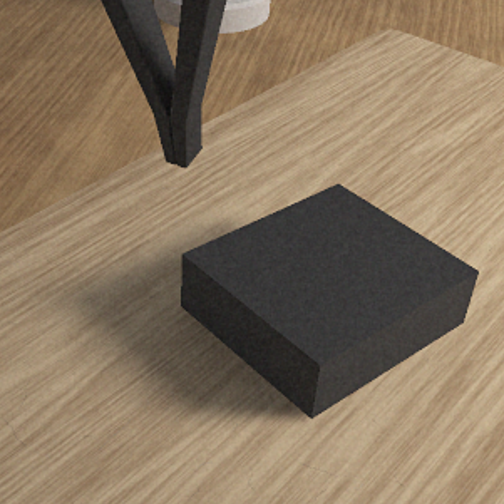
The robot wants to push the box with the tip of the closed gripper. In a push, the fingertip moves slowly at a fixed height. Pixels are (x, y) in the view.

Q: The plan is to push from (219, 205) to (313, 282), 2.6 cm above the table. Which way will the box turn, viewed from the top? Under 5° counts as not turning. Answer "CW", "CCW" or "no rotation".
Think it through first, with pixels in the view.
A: In the view, it goes mostly right.
The center of mass is at (326, 289). Projected to the push's height, it's at (329, 270).
The push's line passes below the center of mass.
Pushing right, below the center of mass, turns it counterclockwise.
Answer: CCW
